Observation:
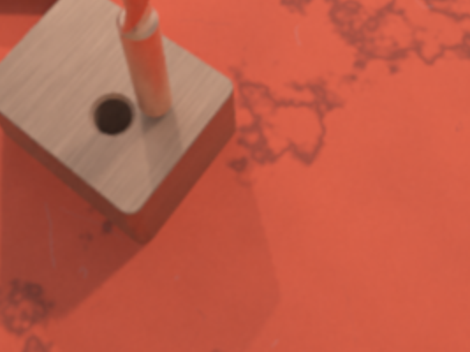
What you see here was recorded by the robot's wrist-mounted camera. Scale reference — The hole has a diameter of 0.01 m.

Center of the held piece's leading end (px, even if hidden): (154, 101)
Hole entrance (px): (112, 114)
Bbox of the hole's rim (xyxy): [92, 96, 131, 133]
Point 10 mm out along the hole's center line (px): (105, 97)
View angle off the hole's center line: 25.3°
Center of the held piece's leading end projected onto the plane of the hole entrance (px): (155, 103)

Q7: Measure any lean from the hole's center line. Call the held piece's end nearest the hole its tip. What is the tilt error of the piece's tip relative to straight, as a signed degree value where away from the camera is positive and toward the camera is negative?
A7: +2.6°

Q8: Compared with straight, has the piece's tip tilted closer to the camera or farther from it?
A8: Farther from the camera.

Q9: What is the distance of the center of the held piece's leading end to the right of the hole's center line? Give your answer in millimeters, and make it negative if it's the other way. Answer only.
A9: 11.2

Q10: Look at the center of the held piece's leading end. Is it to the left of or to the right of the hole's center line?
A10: Right
